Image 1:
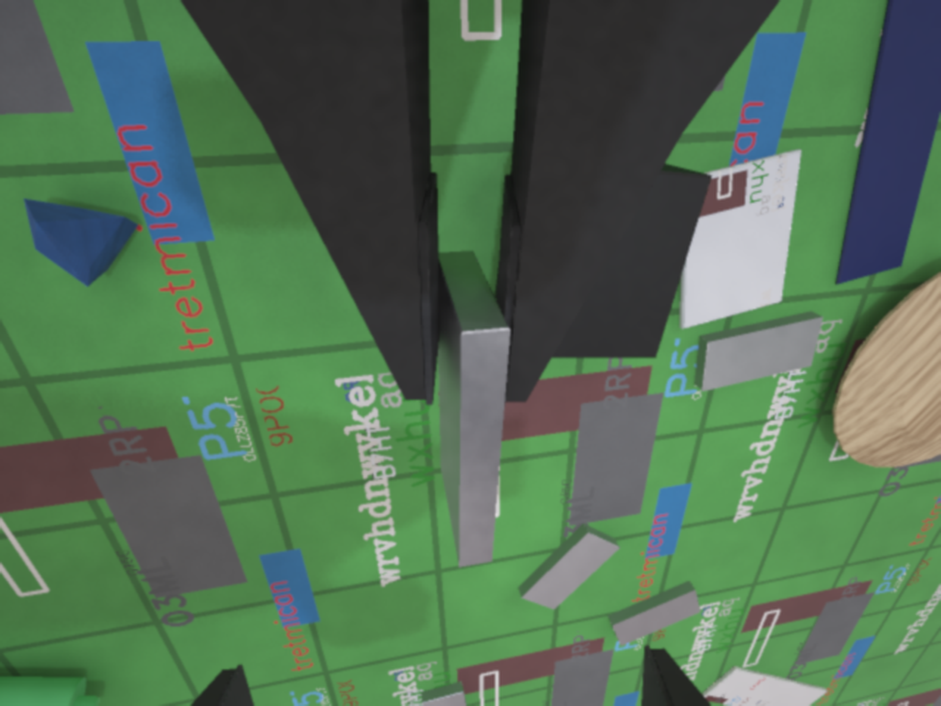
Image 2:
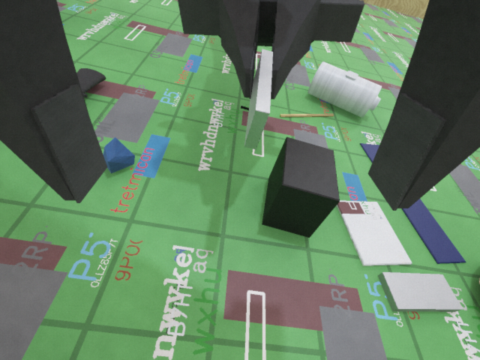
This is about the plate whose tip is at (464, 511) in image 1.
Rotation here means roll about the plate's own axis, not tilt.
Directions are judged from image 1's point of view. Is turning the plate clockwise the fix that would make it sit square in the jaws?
yes
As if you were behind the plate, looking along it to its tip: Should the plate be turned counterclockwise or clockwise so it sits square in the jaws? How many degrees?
clockwise, 11 degrees
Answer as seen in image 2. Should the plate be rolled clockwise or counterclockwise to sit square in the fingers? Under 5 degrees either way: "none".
counterclockwise
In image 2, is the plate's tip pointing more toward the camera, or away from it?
toward
